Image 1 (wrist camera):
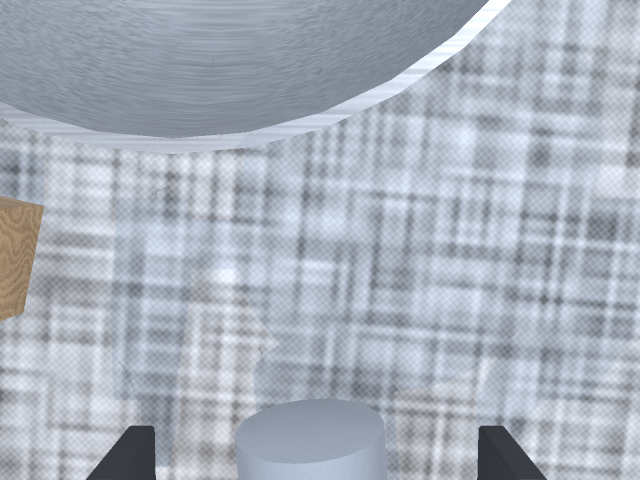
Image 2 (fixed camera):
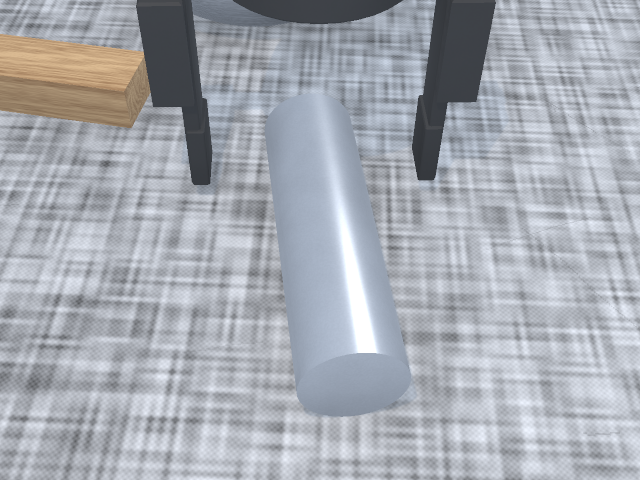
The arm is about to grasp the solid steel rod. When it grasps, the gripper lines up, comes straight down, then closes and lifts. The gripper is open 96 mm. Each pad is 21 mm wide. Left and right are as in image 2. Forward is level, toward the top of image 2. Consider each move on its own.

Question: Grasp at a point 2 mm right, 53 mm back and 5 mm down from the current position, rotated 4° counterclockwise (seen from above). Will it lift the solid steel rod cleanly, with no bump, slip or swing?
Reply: Yes

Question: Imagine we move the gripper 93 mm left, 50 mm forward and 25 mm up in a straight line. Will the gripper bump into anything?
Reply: Yes.

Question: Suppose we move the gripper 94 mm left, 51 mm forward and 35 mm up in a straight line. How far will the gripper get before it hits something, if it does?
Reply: About 36 mm
